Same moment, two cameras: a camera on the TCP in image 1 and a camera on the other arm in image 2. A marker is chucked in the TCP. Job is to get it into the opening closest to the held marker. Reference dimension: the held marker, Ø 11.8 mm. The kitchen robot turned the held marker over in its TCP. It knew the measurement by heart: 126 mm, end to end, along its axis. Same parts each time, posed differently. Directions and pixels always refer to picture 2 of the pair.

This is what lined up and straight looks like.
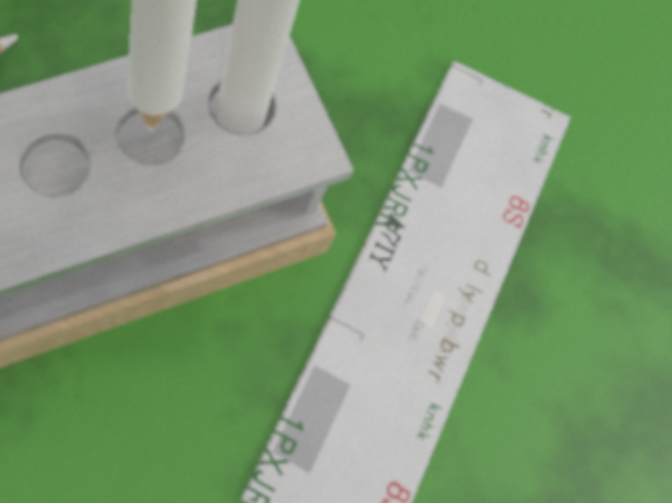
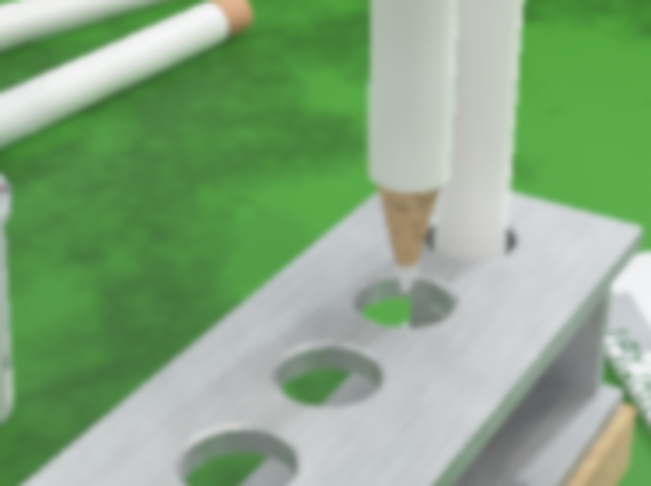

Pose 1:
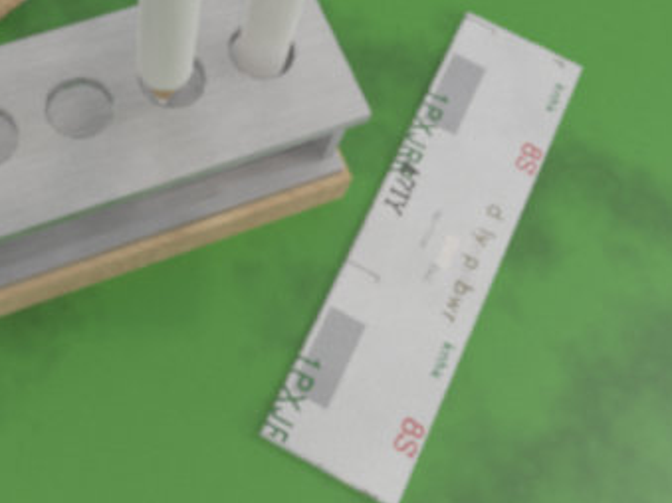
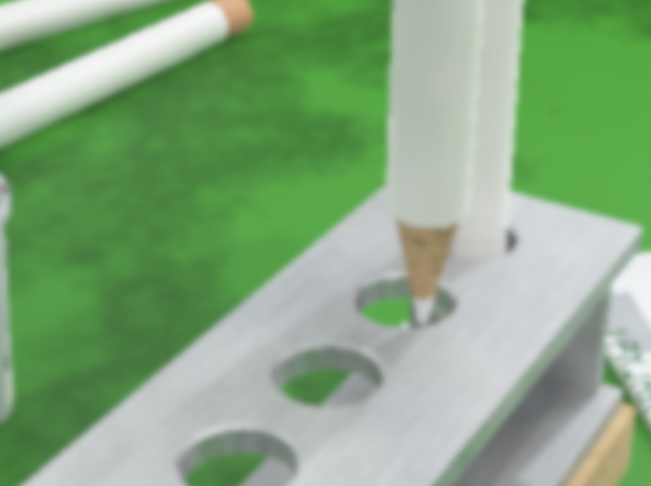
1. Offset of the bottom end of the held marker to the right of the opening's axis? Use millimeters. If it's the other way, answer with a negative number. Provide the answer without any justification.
2.6
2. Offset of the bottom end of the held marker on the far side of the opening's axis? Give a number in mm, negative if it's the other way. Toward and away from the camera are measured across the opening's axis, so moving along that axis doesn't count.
-6.6
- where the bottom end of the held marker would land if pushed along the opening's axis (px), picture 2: (421, 323)
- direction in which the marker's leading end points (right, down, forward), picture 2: [-0.06, 0.84, 0.54]
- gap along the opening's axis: 0.4 mm

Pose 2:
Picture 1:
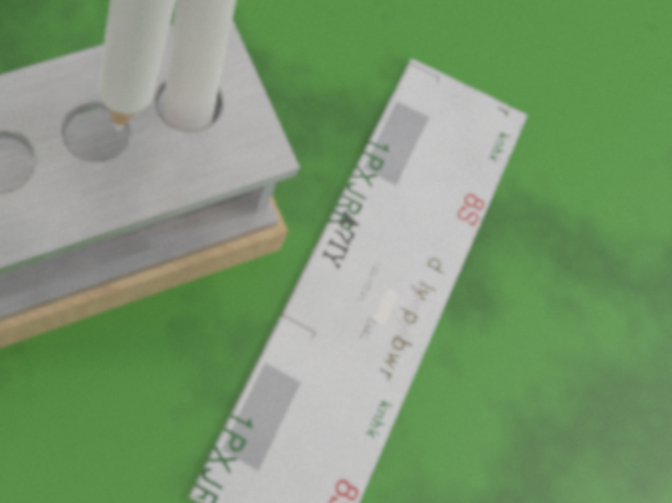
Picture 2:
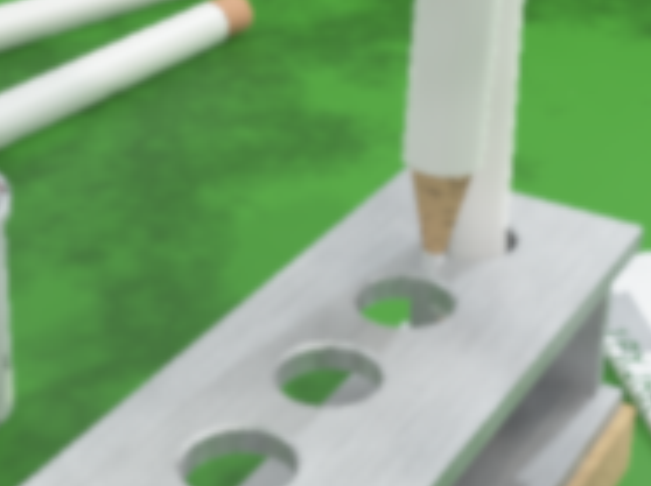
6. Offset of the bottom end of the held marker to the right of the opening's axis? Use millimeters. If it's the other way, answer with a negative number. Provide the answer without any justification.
3.9
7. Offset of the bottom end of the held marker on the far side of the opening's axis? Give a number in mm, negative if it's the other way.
3.0
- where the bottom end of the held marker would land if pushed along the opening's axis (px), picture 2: (431, 290)
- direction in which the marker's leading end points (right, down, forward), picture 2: [-0.09, 0.88, 0.47]
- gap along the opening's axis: 2.3 mm

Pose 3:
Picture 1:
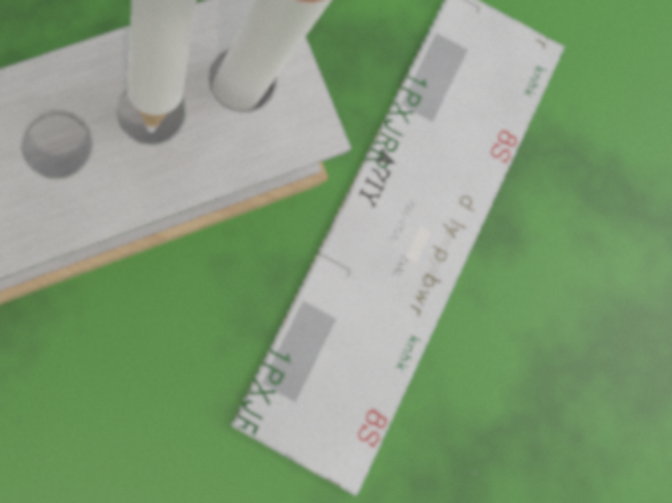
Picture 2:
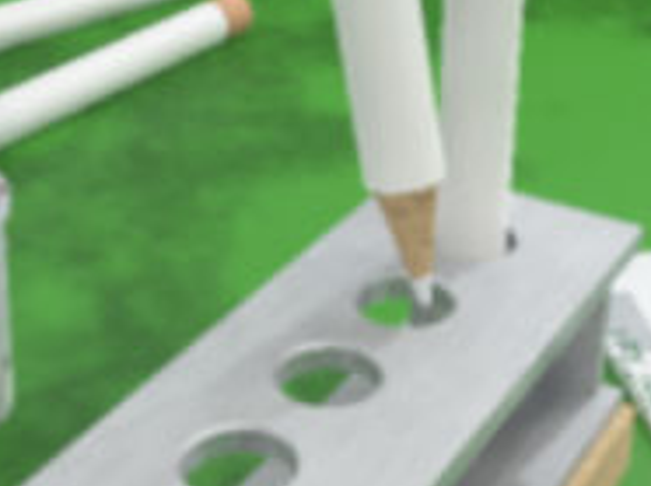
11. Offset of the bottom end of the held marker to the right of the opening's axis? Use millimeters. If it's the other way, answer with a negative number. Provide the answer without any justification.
3.1
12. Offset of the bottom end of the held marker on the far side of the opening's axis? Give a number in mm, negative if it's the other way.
-3.5
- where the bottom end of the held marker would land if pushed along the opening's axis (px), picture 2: (425, 312)
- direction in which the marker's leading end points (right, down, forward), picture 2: [0.14, 0.92, 0.36]
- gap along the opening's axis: 1.3 mm
